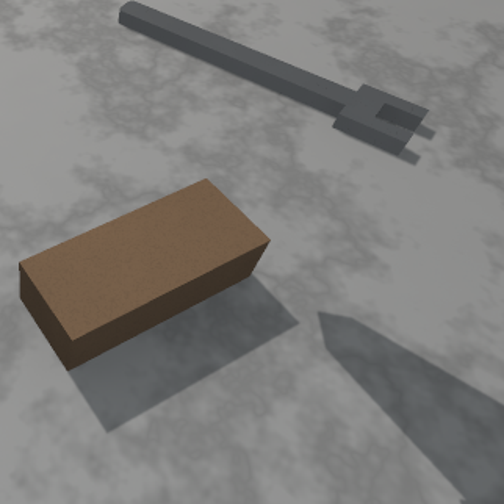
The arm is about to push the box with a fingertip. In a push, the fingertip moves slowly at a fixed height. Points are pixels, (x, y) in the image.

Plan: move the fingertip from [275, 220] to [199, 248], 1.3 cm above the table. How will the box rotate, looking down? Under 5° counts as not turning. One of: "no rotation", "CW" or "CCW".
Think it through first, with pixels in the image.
In the image, it goes mostly left.
The center of mass is at [140, 269].
The push's line passes through the center of mass.
Pushing left, through the center of mass, slides it with almost no turn.
Answer: no rotation
